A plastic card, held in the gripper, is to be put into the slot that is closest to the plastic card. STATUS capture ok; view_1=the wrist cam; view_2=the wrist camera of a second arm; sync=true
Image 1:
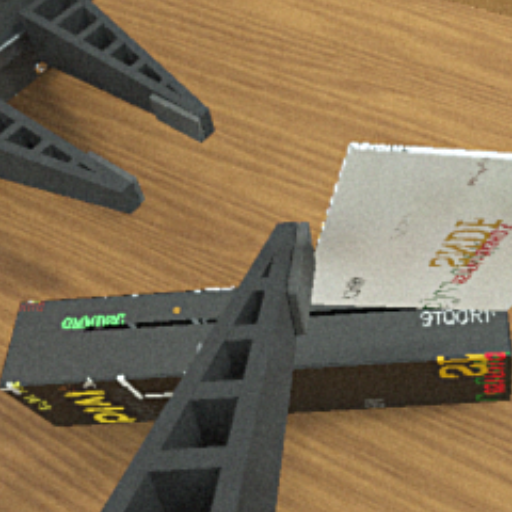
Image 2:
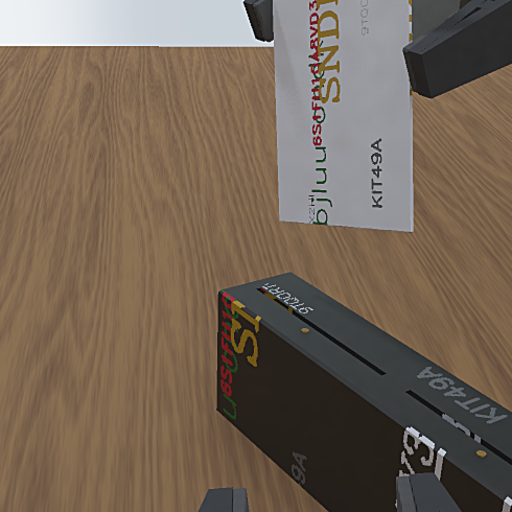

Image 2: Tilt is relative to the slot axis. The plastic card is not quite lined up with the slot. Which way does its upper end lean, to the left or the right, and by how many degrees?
To the left, 5°
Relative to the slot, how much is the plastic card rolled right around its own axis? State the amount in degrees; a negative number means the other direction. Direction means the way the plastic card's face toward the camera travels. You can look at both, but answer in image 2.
0
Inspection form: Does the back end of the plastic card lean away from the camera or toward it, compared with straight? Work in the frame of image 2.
The back end leans 17° away from the camera.
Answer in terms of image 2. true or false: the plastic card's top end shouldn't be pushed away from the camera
true
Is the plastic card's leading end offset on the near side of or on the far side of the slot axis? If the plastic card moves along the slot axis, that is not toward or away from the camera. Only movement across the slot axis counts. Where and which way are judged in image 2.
far side
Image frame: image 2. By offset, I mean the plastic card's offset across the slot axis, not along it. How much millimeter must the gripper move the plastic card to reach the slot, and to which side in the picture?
4 mm to the left
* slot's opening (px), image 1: [391, 308]
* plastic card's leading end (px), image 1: [403, 305]
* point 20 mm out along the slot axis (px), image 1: [384, 278]
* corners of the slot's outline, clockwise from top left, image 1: [299, 311], [485, 299], [486, 305], [299, 317]
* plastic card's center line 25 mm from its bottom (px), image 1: [426, 273]
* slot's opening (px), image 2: [316, 328]
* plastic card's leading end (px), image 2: [340, 226]
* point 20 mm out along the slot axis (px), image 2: [320, 258]
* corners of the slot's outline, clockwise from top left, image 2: [257, 289], [262, 288], [385, 372], [379, 374]
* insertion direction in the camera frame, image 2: [-0.02, 0.89, 0.46]
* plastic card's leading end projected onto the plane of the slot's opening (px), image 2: [333, 311]
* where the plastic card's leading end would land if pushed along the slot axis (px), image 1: [411, 341]
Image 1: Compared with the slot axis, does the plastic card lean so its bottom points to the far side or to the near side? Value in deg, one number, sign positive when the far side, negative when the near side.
9
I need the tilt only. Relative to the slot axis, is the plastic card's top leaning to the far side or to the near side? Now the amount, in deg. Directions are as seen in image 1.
9° to the near side
